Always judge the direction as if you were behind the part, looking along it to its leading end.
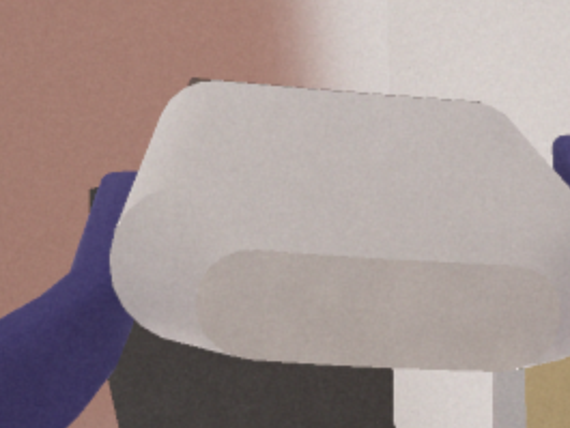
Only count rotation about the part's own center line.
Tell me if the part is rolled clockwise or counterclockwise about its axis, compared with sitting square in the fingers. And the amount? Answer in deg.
10.2° clockwise
